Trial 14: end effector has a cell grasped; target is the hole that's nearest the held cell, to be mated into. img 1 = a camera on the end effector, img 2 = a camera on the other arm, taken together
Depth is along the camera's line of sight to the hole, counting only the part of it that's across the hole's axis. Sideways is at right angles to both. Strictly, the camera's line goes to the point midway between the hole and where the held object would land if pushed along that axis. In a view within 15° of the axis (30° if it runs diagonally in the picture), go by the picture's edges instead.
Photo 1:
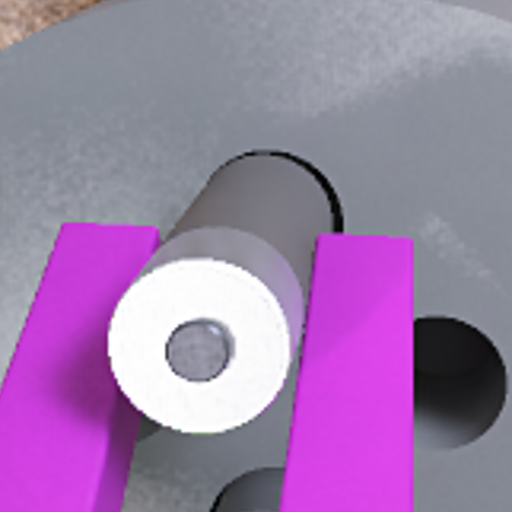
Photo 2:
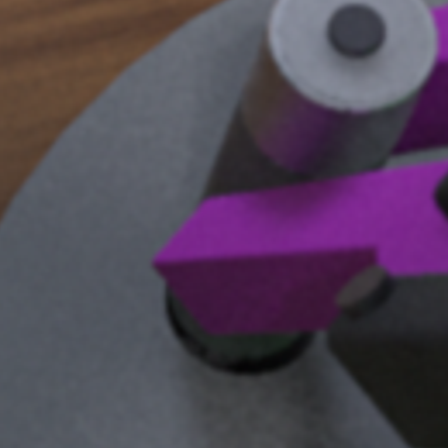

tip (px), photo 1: [265, 220]
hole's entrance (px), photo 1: [270, 222]
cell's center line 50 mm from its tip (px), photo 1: [199, 348]
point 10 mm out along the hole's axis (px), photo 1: [257, 245]
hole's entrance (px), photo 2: [243, 303]
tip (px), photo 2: [240, 293]
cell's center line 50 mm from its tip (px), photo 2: [354, 34]
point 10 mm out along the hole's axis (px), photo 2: [264, 261]
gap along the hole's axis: 2 mm
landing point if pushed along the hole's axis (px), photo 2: [236, 301]
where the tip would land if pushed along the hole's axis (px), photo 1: [267, 216]

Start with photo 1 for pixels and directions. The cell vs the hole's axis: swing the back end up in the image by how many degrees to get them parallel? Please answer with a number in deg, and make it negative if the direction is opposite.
-2

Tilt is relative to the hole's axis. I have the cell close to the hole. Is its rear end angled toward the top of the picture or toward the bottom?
Top

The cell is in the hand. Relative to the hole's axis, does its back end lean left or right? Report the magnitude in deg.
right, 1°

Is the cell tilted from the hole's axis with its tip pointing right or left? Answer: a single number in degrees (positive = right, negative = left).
-1
